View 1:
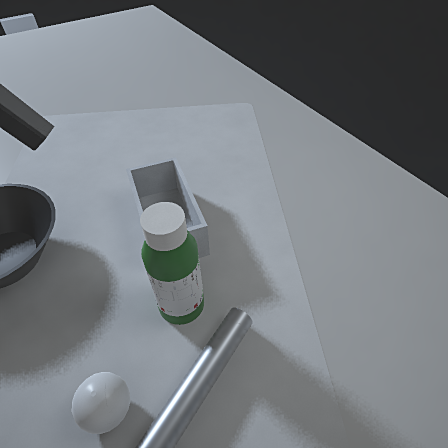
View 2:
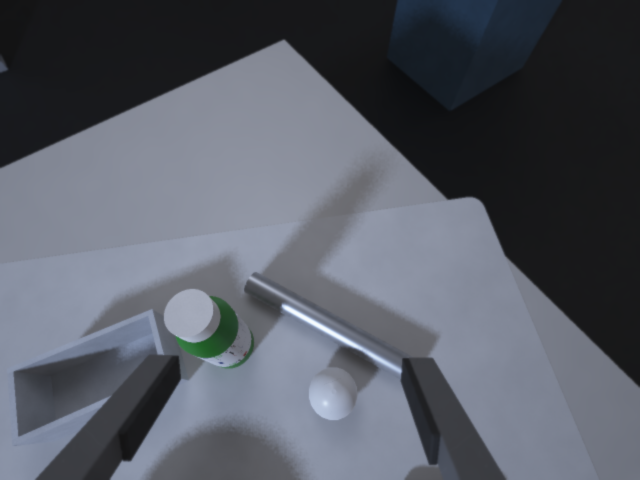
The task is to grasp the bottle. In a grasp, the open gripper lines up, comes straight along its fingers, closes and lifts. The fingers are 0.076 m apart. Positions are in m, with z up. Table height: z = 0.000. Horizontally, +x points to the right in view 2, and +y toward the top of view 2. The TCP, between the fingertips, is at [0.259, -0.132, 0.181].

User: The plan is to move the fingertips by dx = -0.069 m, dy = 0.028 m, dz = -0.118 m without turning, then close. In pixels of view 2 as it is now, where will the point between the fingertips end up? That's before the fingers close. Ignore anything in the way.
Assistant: [203, 342]

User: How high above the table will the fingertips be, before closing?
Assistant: 0.062 m

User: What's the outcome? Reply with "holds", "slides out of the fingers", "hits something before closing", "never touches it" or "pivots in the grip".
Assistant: holds

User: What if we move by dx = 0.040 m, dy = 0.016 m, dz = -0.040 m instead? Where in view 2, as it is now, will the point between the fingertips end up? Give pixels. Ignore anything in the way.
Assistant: [383, 341]

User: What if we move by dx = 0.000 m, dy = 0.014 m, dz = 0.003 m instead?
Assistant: [291, 326]

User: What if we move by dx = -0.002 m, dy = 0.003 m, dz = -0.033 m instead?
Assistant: [292, 368]

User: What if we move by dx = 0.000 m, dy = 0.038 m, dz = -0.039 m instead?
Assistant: [299, 294]

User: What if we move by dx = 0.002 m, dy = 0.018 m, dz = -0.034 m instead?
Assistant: [303, 335]

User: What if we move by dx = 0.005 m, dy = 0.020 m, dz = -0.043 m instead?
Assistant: [309, 332]

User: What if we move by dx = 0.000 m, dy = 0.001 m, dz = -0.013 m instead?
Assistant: [293, 368]
